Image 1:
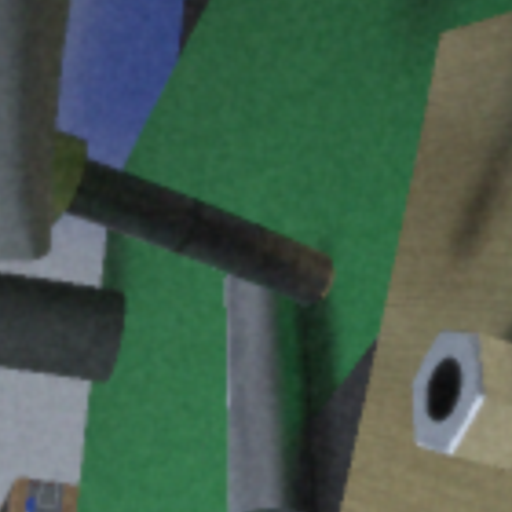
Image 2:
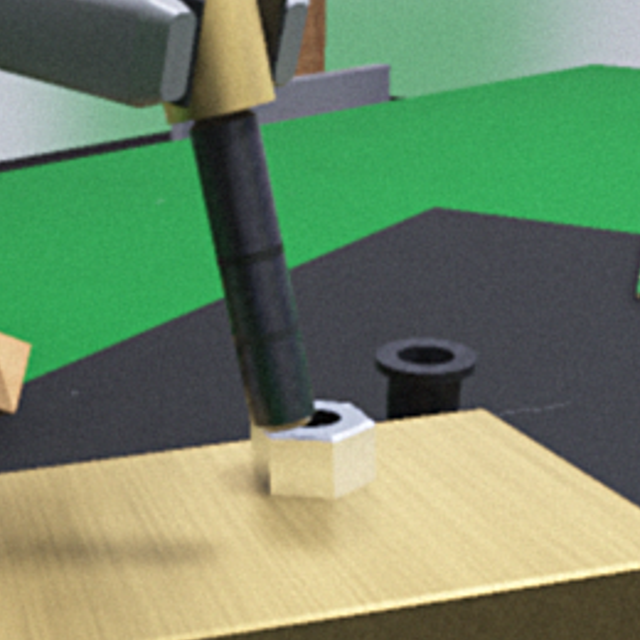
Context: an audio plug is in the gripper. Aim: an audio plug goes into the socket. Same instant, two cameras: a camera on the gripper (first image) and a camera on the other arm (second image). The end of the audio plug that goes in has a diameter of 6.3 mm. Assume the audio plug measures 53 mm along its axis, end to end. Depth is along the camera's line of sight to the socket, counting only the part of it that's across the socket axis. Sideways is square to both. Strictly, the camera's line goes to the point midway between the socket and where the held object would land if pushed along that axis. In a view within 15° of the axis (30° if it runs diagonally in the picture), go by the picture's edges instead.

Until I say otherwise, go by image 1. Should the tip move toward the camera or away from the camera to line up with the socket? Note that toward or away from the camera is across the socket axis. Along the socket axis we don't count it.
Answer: Toward

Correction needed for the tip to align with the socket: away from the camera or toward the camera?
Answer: Toward

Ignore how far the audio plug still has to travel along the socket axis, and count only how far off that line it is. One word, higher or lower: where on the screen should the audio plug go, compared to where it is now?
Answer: lower

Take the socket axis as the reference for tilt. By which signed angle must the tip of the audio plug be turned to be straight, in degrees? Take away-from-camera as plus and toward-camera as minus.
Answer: -4°

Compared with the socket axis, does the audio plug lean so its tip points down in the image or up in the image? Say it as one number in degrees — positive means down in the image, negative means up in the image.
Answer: 9

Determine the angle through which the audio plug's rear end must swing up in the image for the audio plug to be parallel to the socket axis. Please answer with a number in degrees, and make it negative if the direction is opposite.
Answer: -9

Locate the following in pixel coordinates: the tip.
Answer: (322, 282)

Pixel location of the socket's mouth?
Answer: (443, 389)

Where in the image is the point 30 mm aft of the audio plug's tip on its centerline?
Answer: (65, 182)

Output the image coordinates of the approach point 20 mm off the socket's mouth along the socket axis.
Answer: (253, 343)

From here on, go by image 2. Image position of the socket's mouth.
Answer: (311, 418)

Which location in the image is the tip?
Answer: (285, 424)

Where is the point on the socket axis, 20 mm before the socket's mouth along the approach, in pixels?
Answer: (308, 244)

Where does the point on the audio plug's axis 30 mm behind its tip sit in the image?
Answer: (220, 111)

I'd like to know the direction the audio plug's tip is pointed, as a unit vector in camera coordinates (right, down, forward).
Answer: [0.23, 0.93, 0.29]

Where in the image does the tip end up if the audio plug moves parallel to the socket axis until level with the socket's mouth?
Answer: (286, 488)

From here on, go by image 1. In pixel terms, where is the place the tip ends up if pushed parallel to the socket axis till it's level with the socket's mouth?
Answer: (377, 297)
